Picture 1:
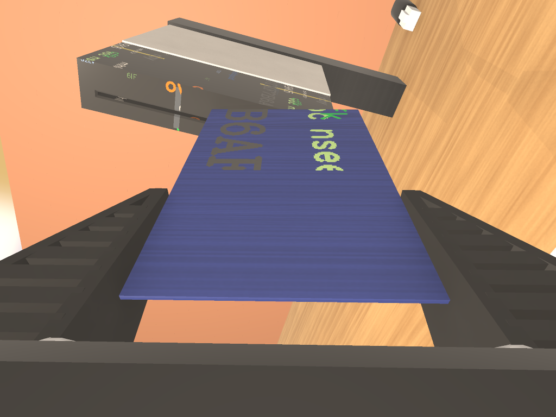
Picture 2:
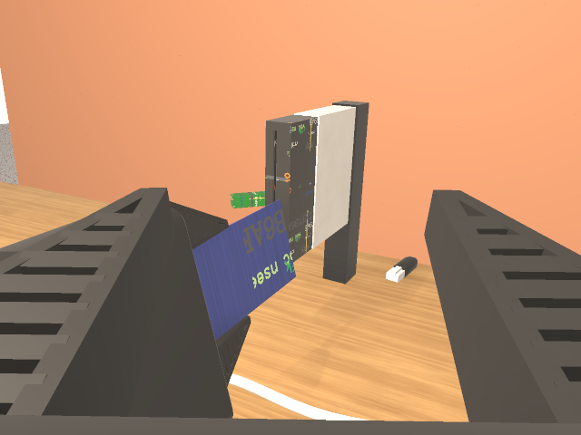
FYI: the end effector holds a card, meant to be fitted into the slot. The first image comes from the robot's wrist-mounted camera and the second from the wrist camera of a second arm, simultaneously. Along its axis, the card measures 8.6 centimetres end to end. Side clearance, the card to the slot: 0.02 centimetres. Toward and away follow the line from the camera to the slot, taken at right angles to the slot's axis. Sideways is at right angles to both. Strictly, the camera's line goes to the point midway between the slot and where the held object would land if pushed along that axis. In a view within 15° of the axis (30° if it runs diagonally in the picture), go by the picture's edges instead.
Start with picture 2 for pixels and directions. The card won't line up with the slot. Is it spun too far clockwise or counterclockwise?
It's spun 14° too far counterclockwise.
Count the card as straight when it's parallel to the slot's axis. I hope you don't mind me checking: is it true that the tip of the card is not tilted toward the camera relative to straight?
No
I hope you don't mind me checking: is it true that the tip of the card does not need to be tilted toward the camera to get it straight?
Yes
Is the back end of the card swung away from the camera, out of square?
Yes
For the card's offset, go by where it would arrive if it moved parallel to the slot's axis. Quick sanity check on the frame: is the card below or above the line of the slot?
Below
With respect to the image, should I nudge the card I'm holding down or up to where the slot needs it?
up
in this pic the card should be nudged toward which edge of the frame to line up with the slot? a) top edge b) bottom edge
a
